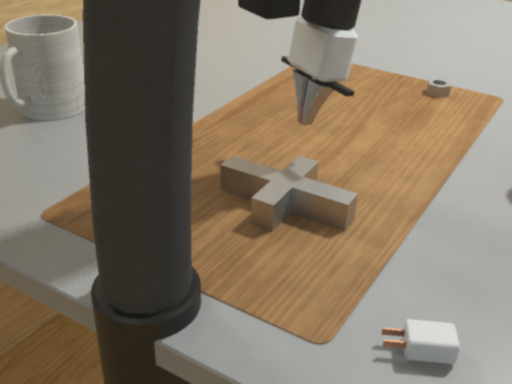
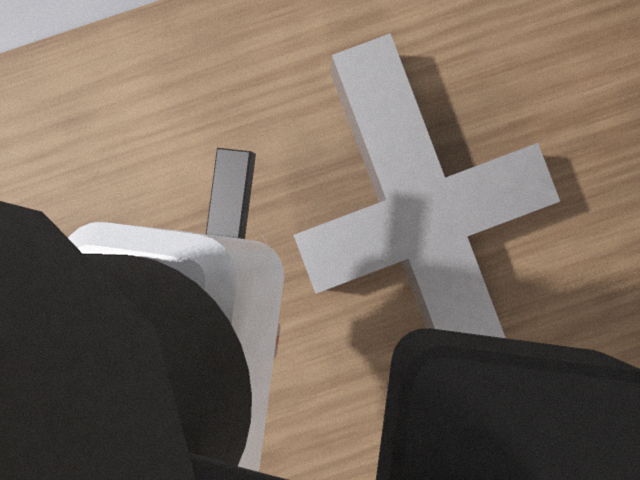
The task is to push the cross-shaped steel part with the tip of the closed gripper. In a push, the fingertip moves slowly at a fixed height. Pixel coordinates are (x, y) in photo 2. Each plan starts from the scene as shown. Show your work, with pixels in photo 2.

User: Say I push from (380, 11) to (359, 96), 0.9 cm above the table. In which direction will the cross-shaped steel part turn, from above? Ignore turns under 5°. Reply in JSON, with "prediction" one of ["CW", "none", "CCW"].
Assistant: Center of mass: (421, 219)
Looking along the push, its line passes 3.7 cm right of the center of mass.
Pushing on the right turns it counterclockwise.
Answer: {"prediction": "CCW"}

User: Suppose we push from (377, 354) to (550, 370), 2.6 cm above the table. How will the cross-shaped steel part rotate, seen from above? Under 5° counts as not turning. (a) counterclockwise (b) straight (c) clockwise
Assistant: Center of mass: (421, 219)
Looking along the push, its line passes 5.6 cm right of the center of mass.
Pushing on the right turns it counterclockwise.
Answer: a

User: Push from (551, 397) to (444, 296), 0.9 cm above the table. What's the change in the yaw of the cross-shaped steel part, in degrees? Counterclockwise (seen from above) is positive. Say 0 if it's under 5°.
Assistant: Center of mass: (421, 219)
Looking along the push, its line passes 1.6 cm left of the center of mass.
Pushing on the left turns it clockwise.
Answer: -15
